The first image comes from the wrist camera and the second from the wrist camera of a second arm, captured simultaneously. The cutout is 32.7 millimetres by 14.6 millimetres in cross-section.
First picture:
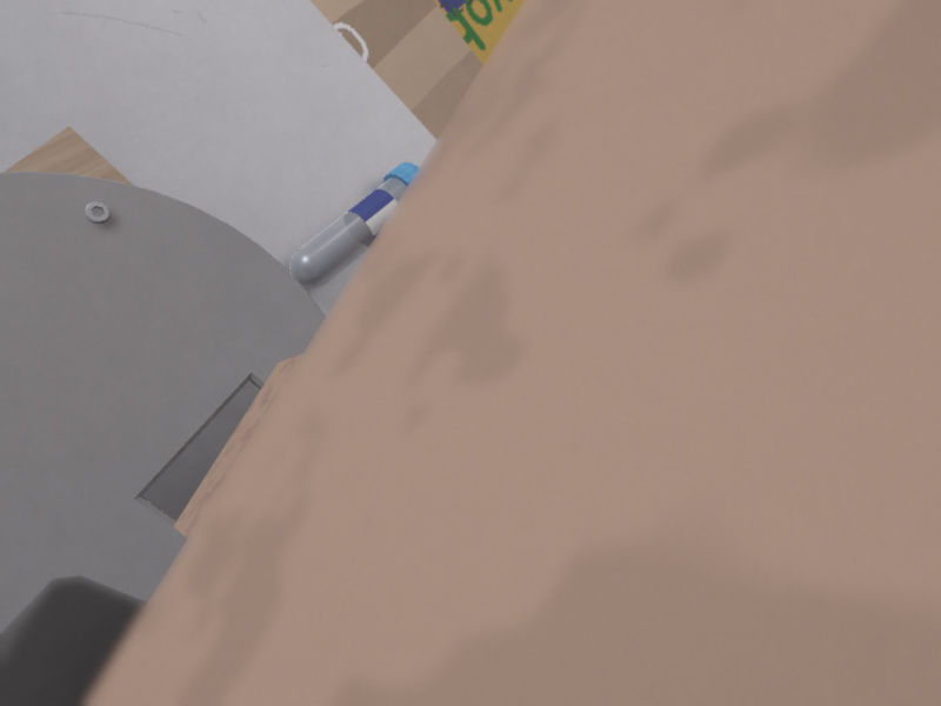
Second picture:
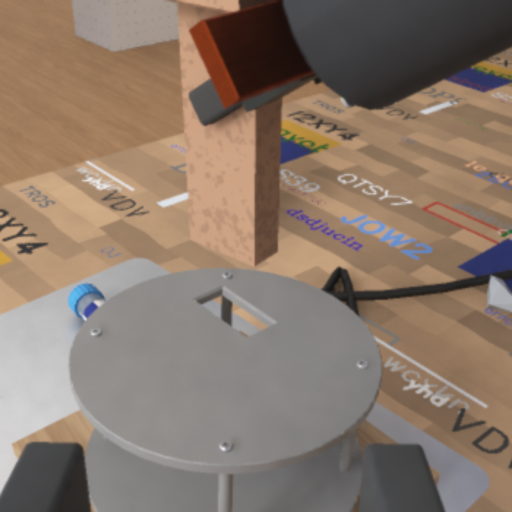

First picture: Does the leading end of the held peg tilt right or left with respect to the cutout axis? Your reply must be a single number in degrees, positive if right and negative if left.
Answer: -1
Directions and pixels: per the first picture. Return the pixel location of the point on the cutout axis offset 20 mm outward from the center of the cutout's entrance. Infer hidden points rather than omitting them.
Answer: (246, 462)
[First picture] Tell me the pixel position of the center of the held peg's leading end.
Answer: (264, 459)
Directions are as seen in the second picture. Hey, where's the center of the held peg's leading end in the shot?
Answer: (233, 245)
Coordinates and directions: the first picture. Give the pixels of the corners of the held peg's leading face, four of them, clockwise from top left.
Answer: (278, 362), (340, 402), (249, 561), (173, 526)
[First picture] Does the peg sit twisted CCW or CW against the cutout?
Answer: It sits twisted 9° CCW.
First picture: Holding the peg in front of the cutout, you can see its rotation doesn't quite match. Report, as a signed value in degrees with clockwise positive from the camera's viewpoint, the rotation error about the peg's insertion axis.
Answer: -9 degrees
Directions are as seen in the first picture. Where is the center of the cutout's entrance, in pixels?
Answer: (226, 455)
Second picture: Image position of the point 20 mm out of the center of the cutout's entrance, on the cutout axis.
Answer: (235, 269)
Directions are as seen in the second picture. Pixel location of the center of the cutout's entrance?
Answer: (234, 310)
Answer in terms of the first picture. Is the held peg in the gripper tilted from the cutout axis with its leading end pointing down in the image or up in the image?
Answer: Down
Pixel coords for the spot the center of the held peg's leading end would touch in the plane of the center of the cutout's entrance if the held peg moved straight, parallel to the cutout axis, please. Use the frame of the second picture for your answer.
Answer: (231, 308)
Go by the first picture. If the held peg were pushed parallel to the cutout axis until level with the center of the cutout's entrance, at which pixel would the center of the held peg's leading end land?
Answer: (230, 450)
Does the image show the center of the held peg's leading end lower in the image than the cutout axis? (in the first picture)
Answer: No
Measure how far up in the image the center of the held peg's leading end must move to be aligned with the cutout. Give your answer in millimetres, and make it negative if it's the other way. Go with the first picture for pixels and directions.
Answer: -1
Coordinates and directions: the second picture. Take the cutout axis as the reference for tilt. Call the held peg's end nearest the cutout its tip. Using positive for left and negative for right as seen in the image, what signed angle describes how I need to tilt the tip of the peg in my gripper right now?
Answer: 2°
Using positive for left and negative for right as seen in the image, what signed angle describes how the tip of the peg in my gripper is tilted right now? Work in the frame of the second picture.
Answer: -2°
